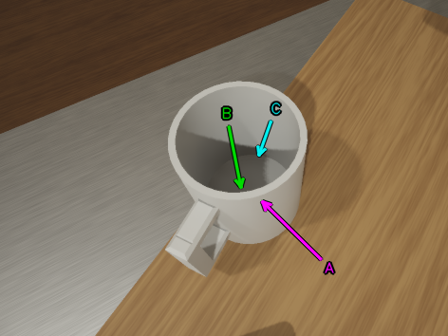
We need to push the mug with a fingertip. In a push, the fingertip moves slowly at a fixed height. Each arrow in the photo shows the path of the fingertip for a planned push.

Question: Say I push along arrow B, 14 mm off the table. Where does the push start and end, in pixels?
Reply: From [228, 126] to [240, 187]

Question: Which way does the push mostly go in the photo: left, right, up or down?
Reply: down

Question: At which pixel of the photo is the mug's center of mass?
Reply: [241, 183]

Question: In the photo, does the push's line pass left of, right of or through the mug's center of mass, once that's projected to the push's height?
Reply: Through it

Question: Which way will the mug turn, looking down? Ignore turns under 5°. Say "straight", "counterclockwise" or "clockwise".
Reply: straight
